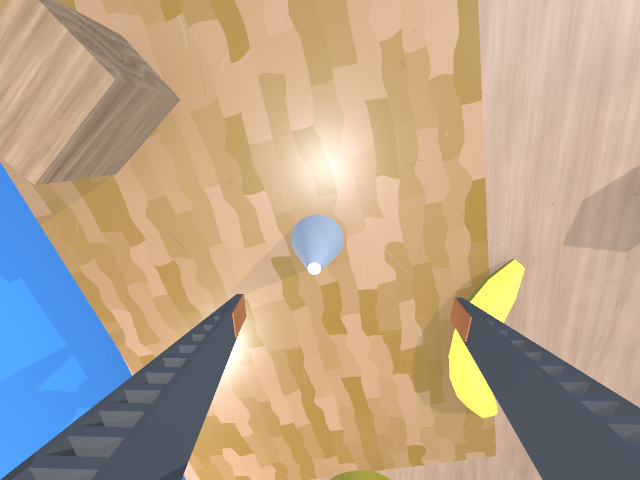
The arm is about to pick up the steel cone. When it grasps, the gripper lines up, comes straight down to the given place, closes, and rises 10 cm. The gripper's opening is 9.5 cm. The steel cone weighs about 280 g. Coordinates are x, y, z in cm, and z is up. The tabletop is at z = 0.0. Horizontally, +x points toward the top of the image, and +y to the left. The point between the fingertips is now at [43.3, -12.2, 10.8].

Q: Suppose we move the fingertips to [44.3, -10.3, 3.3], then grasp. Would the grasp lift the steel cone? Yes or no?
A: No
